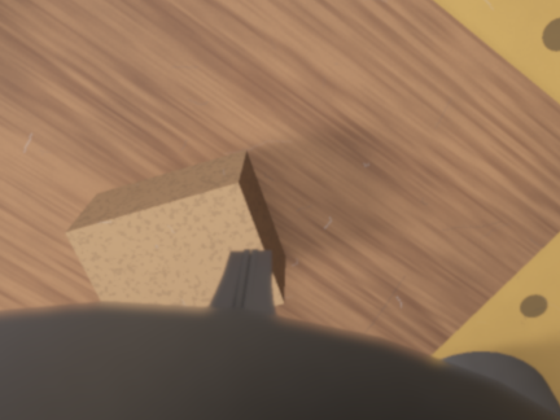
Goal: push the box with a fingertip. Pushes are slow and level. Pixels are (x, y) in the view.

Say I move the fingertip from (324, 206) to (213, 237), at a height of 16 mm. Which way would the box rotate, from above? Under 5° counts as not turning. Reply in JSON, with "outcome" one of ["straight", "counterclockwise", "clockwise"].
{"outcome": "straight"}
